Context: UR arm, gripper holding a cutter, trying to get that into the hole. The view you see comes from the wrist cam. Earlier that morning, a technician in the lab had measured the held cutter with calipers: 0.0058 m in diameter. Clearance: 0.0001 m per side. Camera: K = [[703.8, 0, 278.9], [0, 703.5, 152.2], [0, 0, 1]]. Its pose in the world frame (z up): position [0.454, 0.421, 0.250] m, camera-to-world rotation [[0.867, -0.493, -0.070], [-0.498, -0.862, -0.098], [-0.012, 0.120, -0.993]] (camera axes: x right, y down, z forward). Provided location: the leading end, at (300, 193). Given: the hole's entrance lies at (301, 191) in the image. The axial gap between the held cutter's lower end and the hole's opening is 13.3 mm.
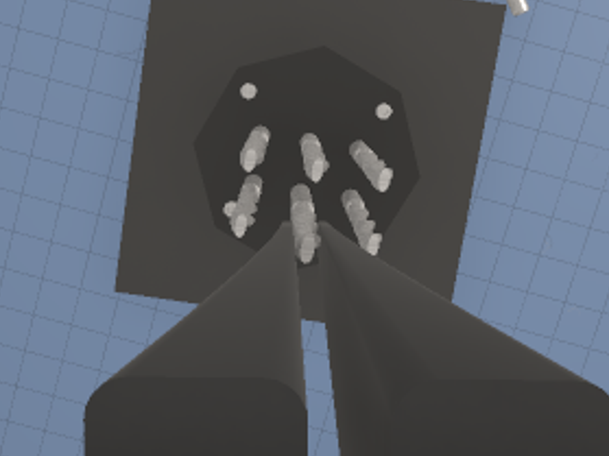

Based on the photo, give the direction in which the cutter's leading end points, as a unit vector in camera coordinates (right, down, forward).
[0.01, -0.07, 1.00]
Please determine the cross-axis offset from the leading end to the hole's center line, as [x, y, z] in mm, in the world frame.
[-0.2, -1.9, 0.0]
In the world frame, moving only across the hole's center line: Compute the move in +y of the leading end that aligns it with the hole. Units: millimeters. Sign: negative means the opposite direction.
-2
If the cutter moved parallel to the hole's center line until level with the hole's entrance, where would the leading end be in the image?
(299, 185)
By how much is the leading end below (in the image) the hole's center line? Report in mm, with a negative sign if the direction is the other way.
-2
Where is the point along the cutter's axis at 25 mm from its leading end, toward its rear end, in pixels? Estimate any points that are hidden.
(302, 205)
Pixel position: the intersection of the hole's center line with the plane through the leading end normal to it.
(302, 199)
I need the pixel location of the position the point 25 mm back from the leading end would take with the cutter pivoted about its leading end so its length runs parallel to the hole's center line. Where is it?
(302, 210)
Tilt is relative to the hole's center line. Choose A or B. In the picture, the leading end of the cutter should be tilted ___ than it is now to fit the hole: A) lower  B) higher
B
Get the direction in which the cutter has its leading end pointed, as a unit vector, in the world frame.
[-0.02, -0.04, -1.00]
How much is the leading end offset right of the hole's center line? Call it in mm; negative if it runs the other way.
-1
